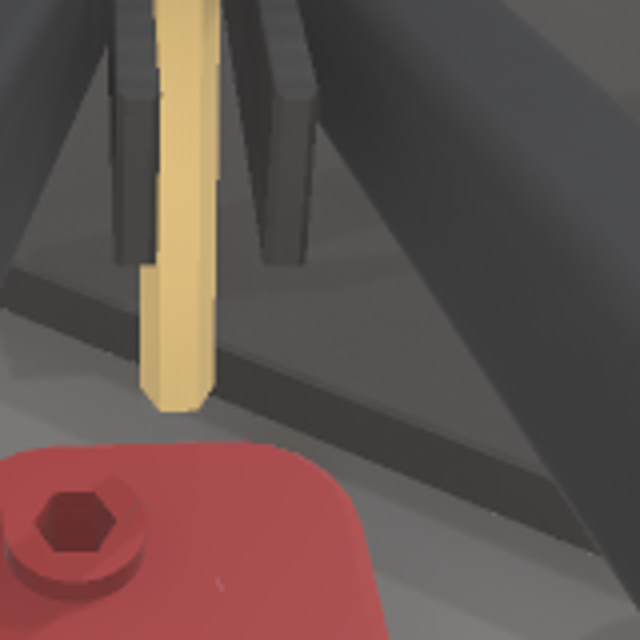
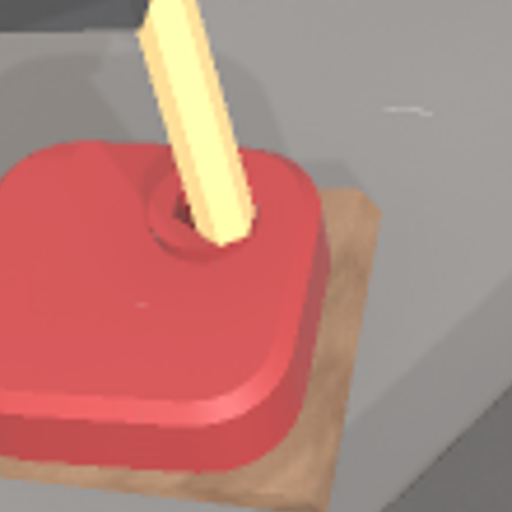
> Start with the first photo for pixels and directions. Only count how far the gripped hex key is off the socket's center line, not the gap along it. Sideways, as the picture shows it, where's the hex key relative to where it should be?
Too far right
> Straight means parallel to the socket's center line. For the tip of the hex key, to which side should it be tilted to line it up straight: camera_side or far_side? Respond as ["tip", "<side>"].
["tip", "camera_side"]
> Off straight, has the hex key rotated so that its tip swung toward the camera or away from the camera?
Away from the camera
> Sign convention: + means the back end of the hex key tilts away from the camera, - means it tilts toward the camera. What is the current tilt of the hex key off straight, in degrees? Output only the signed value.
-2
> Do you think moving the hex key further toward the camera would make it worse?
No
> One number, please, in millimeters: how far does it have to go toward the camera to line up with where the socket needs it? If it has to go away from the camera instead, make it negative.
+7 mm
